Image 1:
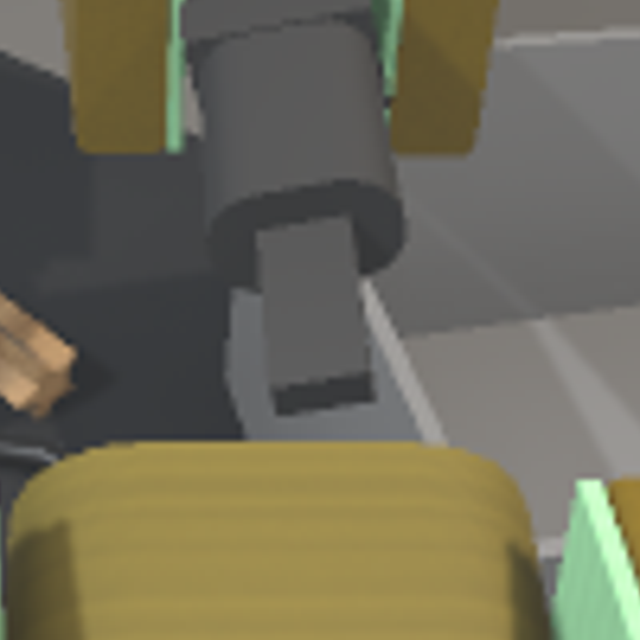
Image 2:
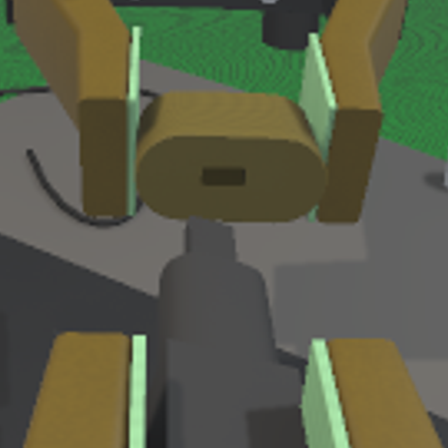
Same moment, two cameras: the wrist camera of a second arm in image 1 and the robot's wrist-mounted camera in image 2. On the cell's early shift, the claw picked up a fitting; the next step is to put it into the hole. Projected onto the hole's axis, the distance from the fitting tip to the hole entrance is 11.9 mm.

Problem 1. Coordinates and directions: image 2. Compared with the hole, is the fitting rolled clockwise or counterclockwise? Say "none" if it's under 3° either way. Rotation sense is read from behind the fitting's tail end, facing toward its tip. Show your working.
Across its tip, its midline runs from (186, 222) to (229, 233)
Matched to the hole, that would run from (185, 227) to (231, 229)
So it's rolled about 14° clockwise
Answer: clockwise
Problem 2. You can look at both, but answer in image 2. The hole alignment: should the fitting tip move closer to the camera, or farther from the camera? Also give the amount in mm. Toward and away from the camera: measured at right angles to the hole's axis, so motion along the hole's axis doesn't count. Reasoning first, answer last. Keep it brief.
Image 2: tip at (208, 228), hole at (223, 176)
Image 1: tip at (322, 395), hole at (293, 522)
Let g be the gap along the axis, d the offset away from image 2's camera, and s the offset to the right in image 2
s ≈ -3.0 mm
In image 2 it looks 6.8 mm out along the axis: 0.46 g + 0.89 d + 0.02 s = 6.8
In image 1 it looks 7.6 mm out along the axis: 0.77 g - 0.61 d + 0.18 s = 7.6
Solving: g = 11.8 mm, d = 1.6 mm
Answer: 1.6 mm closer
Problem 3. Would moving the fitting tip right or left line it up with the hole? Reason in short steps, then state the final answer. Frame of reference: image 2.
Tip at (208, 228), hole at (223, 176)
Gap along the axis ≈ 11.9 mm
Pushed straight in, it lands at (204, 188)
Its miss has a component of 20.1 px left
Scale that way ≈ 6.71 px/mm
Offset = 20.1 / 6.71 = 3.0 mm
Answer: right
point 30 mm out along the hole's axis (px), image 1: (263, 181)
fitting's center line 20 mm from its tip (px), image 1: (300, 188)
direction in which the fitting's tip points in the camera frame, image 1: [-0.01, 0.74, -0.68]
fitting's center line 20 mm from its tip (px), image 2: (214, 312)
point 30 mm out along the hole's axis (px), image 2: (238, 290)
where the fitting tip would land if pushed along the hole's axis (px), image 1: (338, 546)
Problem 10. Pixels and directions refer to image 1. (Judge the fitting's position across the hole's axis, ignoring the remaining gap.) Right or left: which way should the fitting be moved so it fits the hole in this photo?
left
